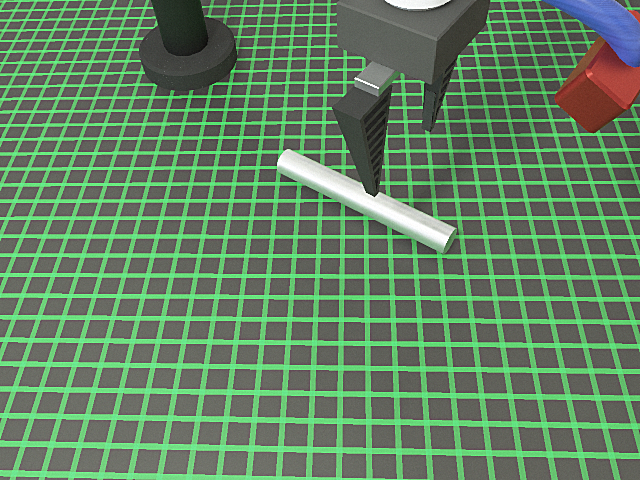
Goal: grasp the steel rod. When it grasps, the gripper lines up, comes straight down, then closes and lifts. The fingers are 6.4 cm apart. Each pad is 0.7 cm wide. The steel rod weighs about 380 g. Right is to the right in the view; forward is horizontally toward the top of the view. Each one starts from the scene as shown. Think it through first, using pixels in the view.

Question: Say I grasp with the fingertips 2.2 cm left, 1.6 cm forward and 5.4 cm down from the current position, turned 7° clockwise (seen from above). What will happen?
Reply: Open fingertips: (336, 220) and (391, 170)
Their height above the table: 1.7 cm
Way in: clear.
The fingers overlap it by 0.3 cm from their tips.
They meet a corner or a slope.
That's too steep for friction to hold.
Answer: It slips out of the fingers as they lift.

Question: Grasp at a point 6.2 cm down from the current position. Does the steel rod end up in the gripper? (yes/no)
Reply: Open fingertips: (372, 246) and (417, 190)
Their height above the table: 0.9 cm
Way in: clear.
The fingers overlap it by 1.1 cm from their tips.
Width at the pads: 2.0 cm
Once gripped, the pads press on it head-on.
Weight: about 380 g
Center of mass: (362, 198), 3.0 cm horizontally from the middle of where it's gripped
The pads can hold that.
Answer: yes
